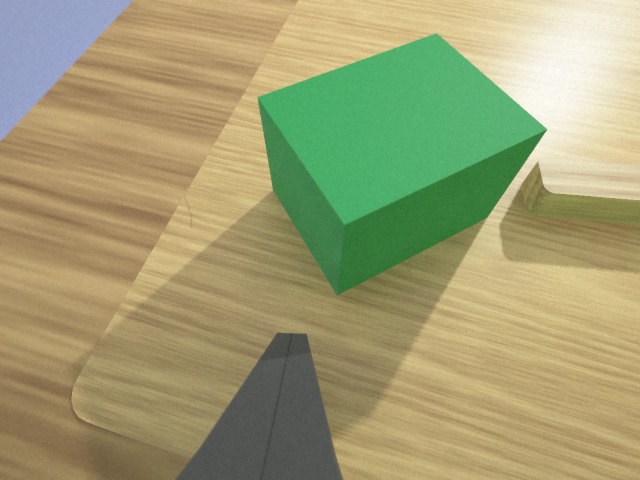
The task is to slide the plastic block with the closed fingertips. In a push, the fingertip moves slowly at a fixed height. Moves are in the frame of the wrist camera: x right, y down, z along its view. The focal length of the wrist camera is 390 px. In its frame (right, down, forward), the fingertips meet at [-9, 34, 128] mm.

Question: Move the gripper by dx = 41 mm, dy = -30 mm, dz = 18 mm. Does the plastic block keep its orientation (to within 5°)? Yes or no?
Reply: Yes

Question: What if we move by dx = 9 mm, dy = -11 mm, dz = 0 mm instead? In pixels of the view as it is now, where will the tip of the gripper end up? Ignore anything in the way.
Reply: [319, 312]
